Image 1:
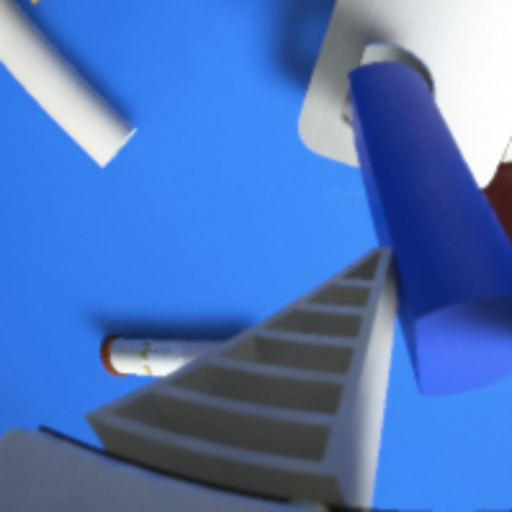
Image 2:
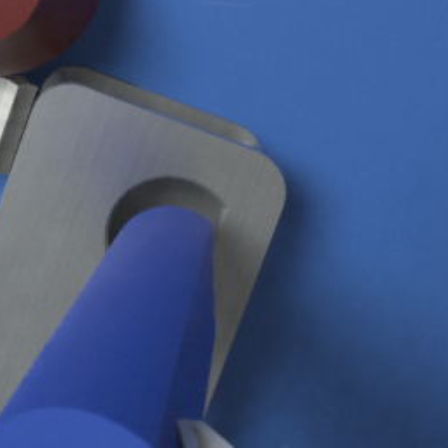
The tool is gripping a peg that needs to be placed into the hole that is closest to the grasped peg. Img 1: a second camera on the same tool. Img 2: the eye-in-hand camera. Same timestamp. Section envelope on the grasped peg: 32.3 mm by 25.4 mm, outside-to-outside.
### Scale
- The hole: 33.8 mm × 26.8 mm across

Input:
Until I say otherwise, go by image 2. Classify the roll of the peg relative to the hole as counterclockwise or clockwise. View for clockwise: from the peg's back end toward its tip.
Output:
counterclockwise

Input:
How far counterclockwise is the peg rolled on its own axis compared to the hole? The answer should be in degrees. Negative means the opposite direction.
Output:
21

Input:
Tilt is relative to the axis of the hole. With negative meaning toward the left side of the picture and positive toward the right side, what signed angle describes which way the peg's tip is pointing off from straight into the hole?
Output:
+11°

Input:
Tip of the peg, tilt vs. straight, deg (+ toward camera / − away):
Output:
-9°

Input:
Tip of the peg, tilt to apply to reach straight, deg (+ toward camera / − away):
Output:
9°

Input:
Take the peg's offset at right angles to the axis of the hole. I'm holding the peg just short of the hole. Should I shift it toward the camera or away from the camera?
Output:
I should shift it toward the camera.

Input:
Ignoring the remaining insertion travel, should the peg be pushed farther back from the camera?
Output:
No.

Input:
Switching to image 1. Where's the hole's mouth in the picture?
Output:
x=382, y=92

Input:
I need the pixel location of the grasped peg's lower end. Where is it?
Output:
x=380, y=107

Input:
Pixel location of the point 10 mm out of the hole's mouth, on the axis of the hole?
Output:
x=380, y=105

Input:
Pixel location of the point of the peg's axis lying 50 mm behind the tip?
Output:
x=415, y=211

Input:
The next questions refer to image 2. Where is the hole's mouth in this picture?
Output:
x=171, y=242

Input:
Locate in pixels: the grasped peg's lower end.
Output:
x=175, y=273

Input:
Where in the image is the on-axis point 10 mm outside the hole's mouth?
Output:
x=174, y=259

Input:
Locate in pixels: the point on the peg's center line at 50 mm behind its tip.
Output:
x=140, y=374

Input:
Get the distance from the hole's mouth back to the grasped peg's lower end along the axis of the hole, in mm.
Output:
14.5 mm

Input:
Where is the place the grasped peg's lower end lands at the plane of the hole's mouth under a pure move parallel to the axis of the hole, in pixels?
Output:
x=169, y=247

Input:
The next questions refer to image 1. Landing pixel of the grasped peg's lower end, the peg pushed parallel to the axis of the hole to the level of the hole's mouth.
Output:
x=383, y=88
